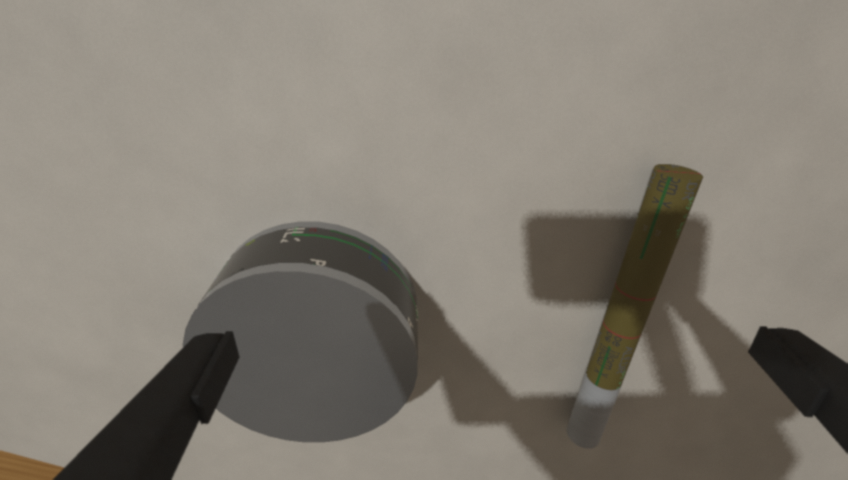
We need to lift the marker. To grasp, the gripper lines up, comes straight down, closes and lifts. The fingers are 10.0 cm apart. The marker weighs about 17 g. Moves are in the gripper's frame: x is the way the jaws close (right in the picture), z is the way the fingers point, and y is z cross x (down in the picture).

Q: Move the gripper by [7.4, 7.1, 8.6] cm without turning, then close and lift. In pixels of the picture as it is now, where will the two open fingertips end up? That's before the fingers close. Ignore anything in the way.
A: [509, 330] and [738, 328]

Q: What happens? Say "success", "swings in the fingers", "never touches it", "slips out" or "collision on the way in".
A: success
